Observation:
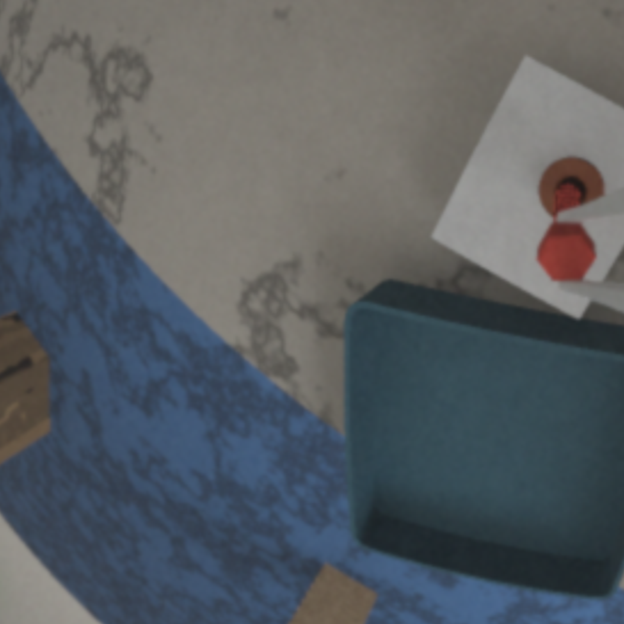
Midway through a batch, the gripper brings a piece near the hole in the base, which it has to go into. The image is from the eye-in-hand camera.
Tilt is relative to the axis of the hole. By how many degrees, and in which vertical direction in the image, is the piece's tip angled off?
15° up
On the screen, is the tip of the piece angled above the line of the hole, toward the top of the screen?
Yes
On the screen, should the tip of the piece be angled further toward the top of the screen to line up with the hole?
No
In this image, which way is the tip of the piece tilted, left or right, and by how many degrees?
Left, 3 degrees
